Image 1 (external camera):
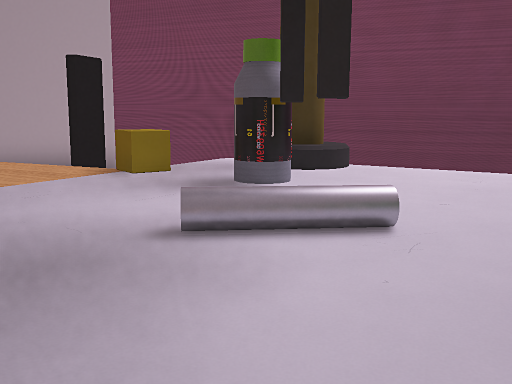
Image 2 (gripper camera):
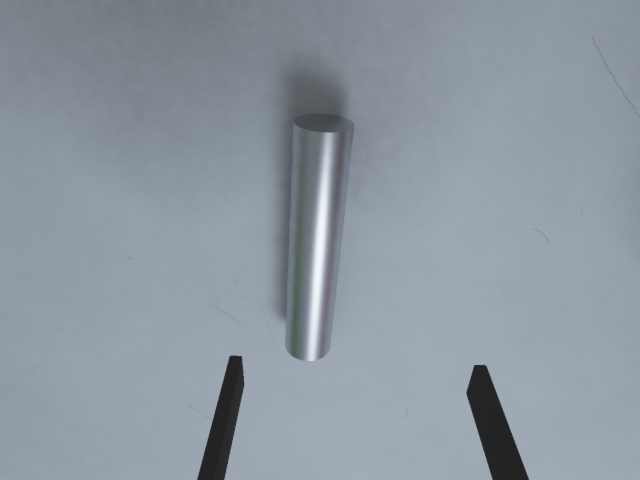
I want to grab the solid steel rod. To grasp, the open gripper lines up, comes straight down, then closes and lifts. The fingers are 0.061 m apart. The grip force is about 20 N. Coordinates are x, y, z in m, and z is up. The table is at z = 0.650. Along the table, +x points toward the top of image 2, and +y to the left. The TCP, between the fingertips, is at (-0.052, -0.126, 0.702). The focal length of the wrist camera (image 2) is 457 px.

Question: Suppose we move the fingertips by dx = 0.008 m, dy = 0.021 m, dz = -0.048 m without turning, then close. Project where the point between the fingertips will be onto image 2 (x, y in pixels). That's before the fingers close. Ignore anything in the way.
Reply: (292, 252)

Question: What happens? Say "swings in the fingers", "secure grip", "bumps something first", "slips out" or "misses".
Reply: secure grip

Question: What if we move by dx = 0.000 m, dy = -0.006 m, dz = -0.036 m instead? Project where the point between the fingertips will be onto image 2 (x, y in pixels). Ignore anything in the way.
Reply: (369, 292)

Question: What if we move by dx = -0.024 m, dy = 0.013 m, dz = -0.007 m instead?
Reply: (311, 409)

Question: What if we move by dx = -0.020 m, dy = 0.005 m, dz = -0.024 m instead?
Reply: (336, 360)

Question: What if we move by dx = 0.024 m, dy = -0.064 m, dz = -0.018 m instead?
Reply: (592, 265)

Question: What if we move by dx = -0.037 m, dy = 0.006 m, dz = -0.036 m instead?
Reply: (333, 368)

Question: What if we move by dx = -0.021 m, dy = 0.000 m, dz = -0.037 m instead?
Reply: (349, 334)

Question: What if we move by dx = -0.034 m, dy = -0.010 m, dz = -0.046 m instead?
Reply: (372, 345)
